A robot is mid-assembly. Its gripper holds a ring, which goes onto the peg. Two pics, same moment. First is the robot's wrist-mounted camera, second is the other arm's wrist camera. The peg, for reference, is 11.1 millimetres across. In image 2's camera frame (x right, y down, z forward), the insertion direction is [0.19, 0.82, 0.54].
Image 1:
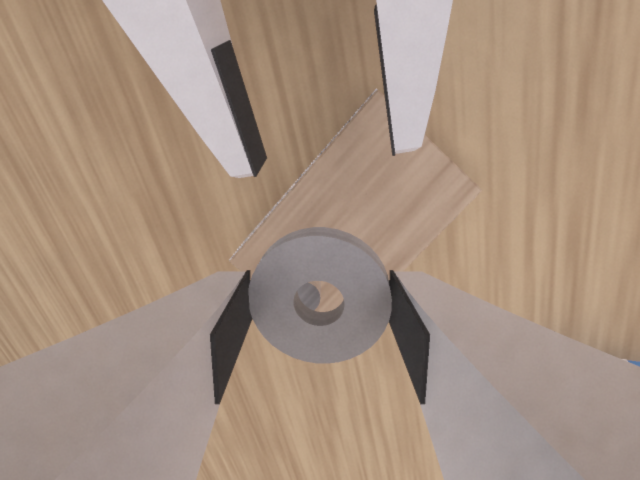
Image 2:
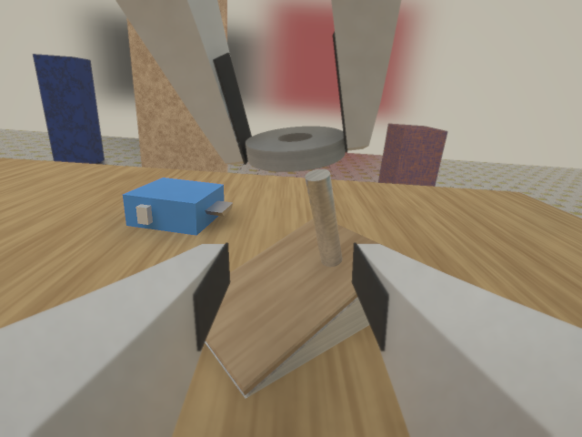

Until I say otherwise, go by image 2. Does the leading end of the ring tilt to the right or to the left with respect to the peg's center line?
left

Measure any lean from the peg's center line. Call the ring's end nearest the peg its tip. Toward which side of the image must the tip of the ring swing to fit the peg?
Right

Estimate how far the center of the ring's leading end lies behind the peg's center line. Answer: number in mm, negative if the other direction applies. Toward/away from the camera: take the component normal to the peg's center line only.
-6

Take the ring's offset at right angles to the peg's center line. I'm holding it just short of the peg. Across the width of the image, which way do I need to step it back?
To the right.

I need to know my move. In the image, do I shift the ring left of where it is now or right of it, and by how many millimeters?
Right of it, 7 mm

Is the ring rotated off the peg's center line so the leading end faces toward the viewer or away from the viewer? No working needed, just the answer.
toward

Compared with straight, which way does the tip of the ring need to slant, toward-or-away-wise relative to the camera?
Away from the camera
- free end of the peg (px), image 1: [303, 298]
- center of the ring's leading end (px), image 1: [321, 290]
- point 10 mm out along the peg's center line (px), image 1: [301, 311]
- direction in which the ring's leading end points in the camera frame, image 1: [0.09, -0.35, 0.93]
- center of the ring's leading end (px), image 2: [296, 155]
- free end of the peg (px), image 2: [317, 174]
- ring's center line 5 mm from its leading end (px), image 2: [295, 143]
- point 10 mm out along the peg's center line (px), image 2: [313, 153]
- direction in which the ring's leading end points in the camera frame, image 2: [0.08, 0.88, 0.46]
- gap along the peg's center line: 13 mm
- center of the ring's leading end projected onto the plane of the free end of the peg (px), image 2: [302, 184]
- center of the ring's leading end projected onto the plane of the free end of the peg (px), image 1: [321, 275]
